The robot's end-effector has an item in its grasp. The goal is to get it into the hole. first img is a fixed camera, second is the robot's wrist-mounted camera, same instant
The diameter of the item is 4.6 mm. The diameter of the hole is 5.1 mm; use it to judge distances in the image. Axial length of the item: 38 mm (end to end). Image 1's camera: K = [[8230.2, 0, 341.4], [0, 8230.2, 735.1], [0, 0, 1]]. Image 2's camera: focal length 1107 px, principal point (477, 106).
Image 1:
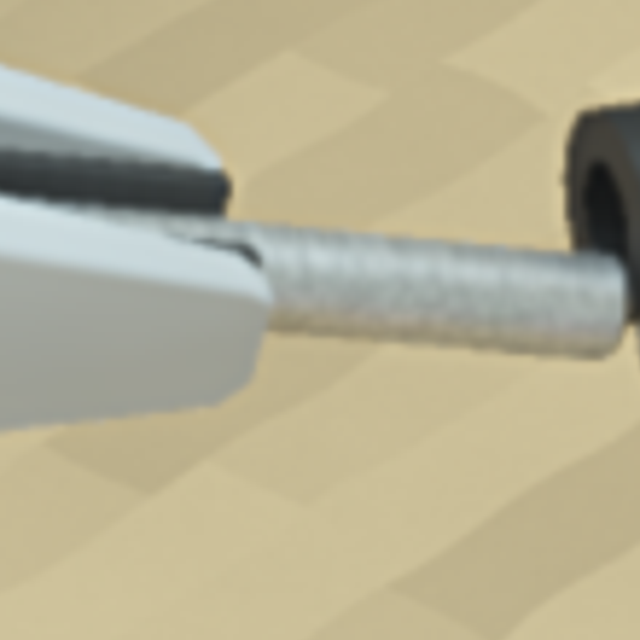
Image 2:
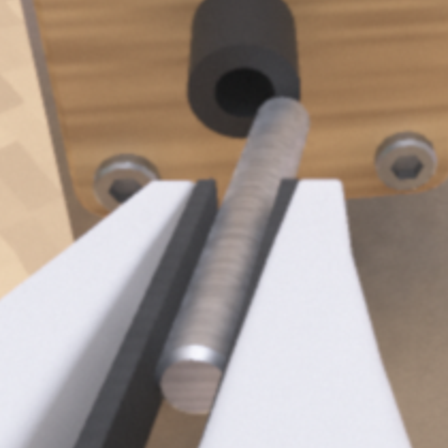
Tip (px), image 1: (615, 310)
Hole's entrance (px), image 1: (605, 217)
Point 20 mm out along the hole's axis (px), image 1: (172, 286)
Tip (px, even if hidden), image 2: (284, 119)
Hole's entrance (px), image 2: (244, 92)
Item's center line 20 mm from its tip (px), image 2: (246, 231)
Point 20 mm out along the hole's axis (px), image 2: (245, 242)
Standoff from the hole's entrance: 0.6 mm
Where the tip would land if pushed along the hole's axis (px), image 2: (283, 116)
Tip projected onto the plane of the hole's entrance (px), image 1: (628, 307)
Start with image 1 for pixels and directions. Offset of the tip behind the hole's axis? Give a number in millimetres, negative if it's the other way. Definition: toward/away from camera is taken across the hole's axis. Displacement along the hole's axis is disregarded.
-1.0
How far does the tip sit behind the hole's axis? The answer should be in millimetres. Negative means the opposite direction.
-1.0
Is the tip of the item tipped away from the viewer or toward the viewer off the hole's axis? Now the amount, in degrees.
1° toward
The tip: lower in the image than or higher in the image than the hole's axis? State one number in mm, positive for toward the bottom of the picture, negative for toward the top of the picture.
4.0
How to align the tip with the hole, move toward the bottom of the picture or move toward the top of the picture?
Up
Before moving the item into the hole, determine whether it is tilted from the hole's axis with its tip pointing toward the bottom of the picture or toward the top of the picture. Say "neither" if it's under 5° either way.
Down
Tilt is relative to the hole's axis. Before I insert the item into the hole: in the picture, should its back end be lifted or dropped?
Dropped
